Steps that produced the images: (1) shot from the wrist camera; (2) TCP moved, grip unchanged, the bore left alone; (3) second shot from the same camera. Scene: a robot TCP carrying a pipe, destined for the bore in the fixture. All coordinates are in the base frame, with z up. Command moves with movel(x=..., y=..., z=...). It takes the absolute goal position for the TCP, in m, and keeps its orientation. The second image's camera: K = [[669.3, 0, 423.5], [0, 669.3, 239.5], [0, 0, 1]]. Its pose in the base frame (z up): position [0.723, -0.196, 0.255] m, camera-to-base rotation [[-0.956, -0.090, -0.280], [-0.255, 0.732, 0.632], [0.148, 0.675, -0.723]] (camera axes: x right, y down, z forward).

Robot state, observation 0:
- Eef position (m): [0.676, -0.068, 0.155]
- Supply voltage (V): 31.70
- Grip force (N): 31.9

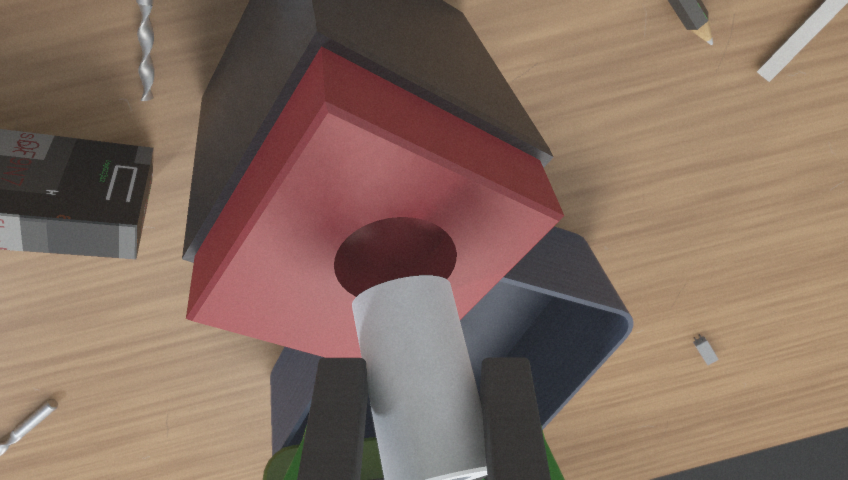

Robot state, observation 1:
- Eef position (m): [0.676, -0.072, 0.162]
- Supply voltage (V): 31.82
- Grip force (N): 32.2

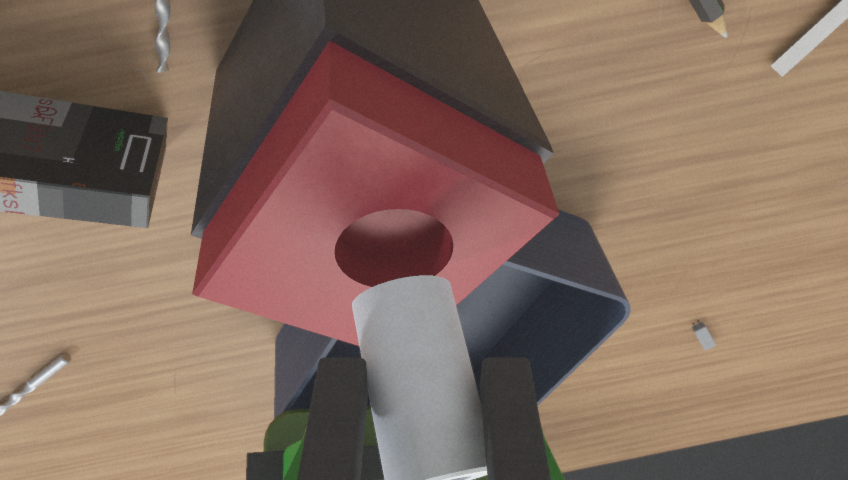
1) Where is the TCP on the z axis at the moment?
0.162

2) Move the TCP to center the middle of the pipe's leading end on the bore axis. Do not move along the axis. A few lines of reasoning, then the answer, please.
Now at [0.676, -0.072, 0.162]
Move by [0.002, -0.003, 0.000]
x: 0.676 + 0.002 = 0.678
y: -0.072 - 0.003 = -0.075
z: 0.162 + 0.000 = 0.162
So: movel(x=0.678, y=-0.075, z=0.162)

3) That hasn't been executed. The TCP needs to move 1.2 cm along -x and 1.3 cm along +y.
movel(x=0.664, y=-0.059, z=0.162)
